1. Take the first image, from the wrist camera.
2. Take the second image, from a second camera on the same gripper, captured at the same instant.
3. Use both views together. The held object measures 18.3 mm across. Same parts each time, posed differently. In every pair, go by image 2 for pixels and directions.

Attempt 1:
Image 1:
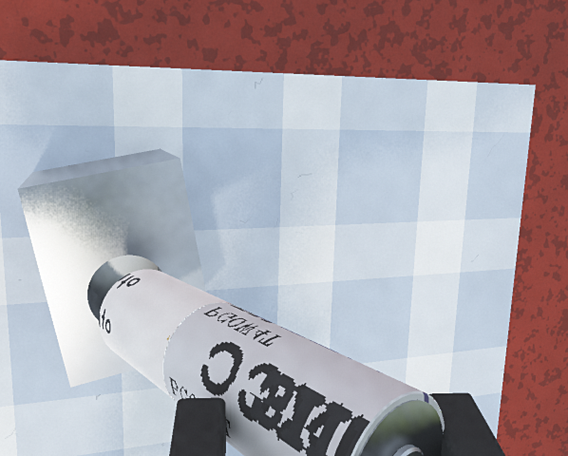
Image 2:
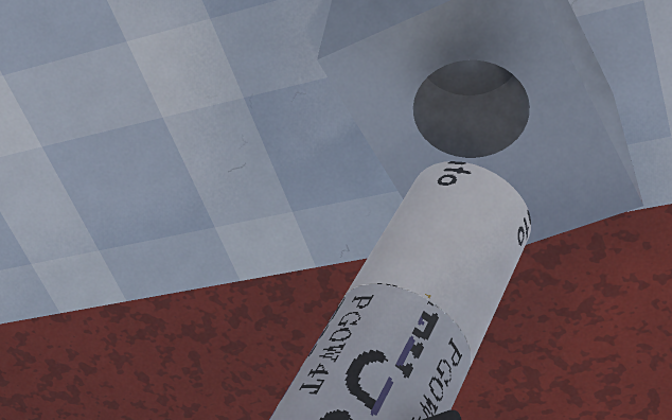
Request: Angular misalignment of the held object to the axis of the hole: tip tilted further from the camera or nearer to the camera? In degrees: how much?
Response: nearer, 5.3°

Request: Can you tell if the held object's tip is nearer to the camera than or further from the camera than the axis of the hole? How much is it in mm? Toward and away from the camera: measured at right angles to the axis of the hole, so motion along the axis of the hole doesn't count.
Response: further, 3.2 mm
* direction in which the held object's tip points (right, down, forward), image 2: [0.48, -0.56, 0.68]

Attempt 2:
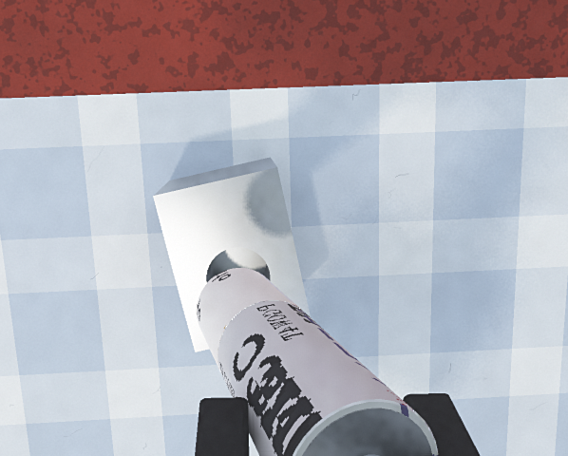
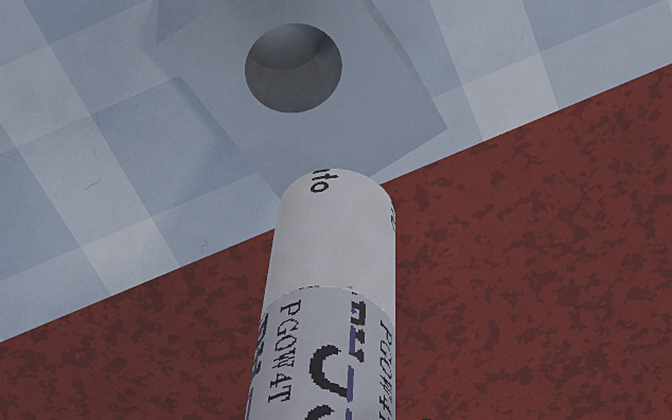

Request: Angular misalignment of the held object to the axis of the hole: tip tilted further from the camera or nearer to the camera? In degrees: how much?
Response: nearer, 4.1°

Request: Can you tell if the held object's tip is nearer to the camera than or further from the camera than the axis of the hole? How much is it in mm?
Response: further, 6.2 mm
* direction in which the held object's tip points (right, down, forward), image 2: [0.11, -0.53, 0.84]

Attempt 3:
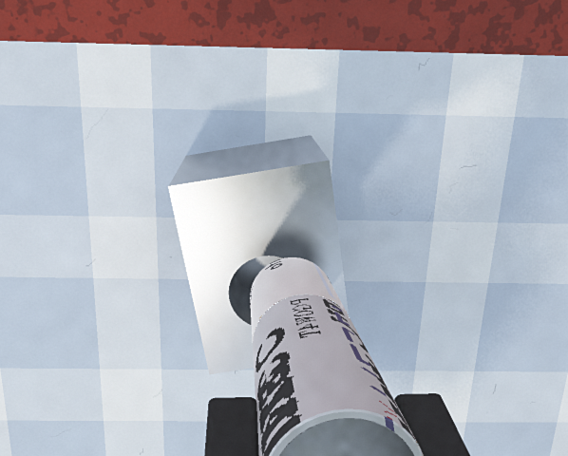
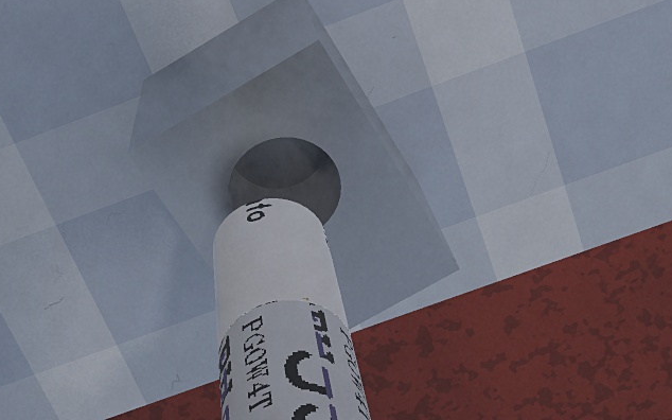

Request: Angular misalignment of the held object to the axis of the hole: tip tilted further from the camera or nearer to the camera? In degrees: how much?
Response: nearer, 6.3°

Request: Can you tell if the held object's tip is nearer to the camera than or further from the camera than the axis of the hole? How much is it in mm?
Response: further, 4.7 mm
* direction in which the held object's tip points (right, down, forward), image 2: [-0.08, -0.43, 0.90]

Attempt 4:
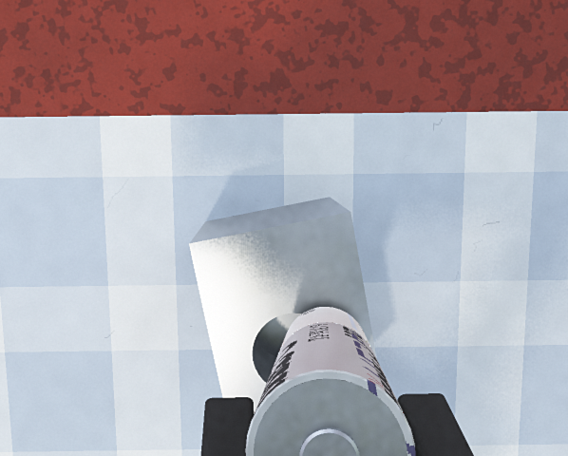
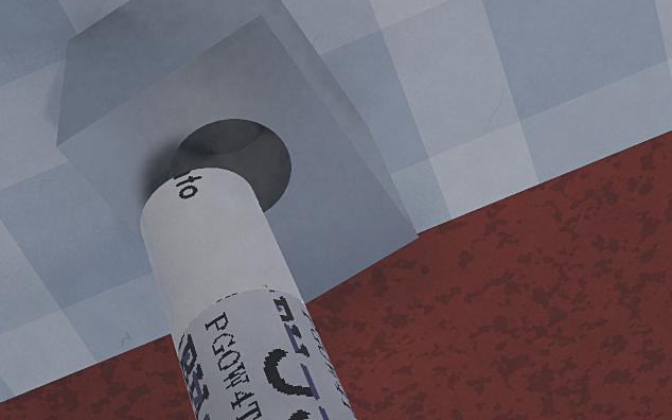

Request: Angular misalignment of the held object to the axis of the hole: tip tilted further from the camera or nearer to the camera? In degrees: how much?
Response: nearer, 8.1°

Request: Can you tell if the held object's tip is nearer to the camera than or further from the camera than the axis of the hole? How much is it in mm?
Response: further, 4.3 mm
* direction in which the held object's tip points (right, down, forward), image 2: [-0.29, -0.55, 0.78]

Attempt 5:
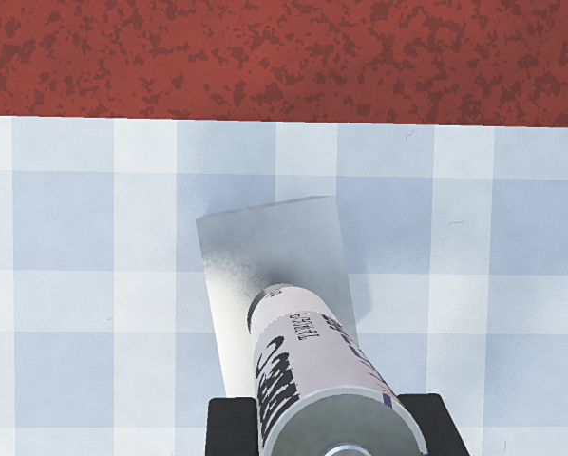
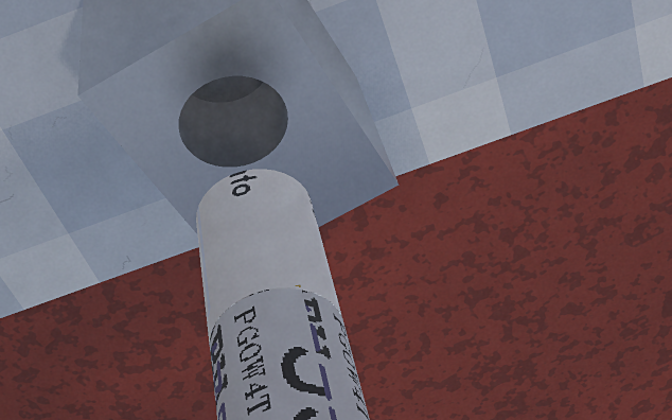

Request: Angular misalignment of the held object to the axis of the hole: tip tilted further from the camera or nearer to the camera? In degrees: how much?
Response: 0.0°

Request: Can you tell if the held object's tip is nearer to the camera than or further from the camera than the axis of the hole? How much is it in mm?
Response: further, 3.1 mm
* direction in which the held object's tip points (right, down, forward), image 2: [-0.13, -0.54, 0.83]

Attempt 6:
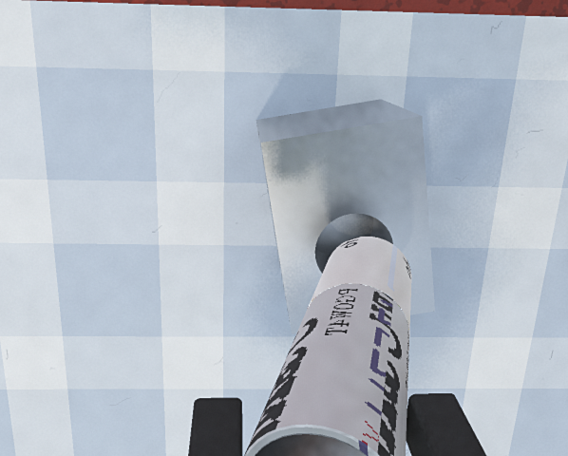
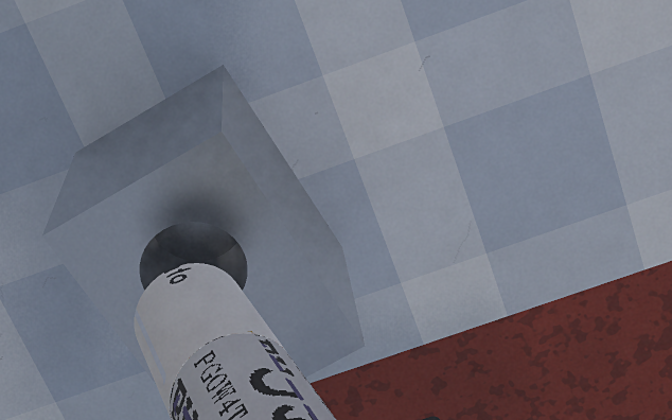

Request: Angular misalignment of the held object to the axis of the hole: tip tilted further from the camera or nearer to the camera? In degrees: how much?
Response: further, 7.5°

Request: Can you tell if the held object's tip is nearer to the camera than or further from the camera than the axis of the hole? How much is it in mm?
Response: 0.0 mm
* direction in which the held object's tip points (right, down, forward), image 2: [-0.31, -0.21, 0.93]
